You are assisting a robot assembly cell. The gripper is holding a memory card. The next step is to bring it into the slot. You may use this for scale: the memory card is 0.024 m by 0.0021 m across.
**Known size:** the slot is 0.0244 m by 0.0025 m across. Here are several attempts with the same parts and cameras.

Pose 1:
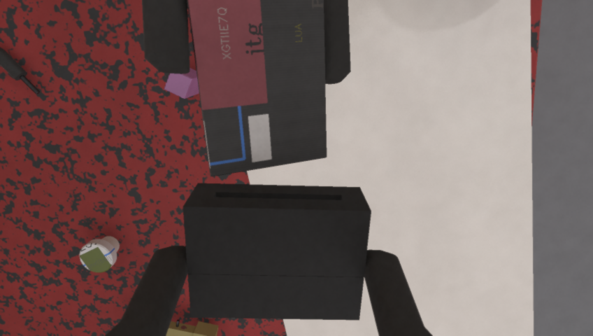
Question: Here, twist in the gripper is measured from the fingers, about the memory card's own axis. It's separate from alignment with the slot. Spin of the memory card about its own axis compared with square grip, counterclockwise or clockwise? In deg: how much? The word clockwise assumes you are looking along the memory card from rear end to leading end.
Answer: 5° clockwise
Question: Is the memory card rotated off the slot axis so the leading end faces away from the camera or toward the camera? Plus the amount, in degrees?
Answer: 0°
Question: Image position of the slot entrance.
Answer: [278, 196]

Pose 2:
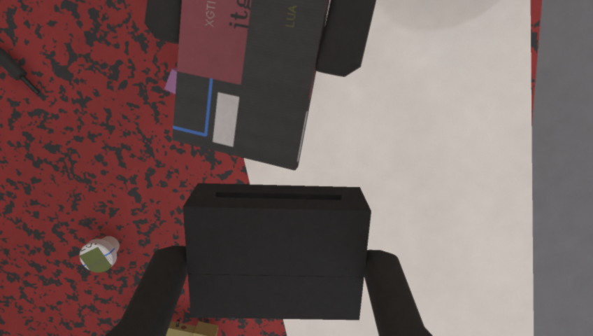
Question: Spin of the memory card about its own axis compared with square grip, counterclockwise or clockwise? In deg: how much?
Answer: 1° clockwise
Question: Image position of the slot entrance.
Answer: [278, 196]

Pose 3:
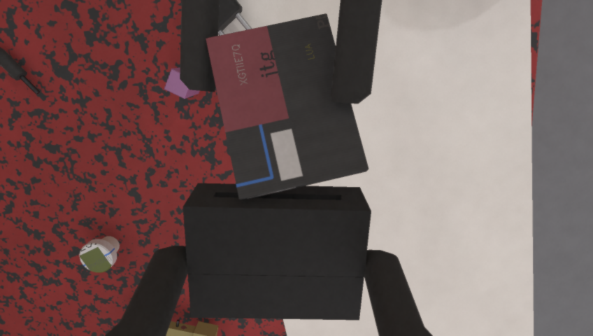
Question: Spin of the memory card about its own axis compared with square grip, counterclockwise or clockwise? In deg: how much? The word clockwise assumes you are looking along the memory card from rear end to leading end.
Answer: 17° counterclockwise
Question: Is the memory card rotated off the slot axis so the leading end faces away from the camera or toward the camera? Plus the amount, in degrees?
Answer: 29° toward
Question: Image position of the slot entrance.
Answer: [278, 196]

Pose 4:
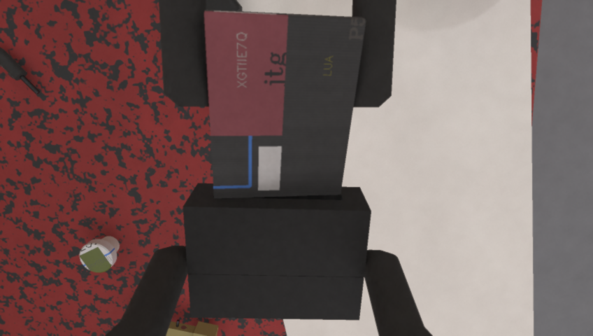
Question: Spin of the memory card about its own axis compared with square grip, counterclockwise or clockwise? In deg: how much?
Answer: 0°
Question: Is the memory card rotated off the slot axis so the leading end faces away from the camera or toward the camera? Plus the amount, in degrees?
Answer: 10° away
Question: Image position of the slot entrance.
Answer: [278, 196]
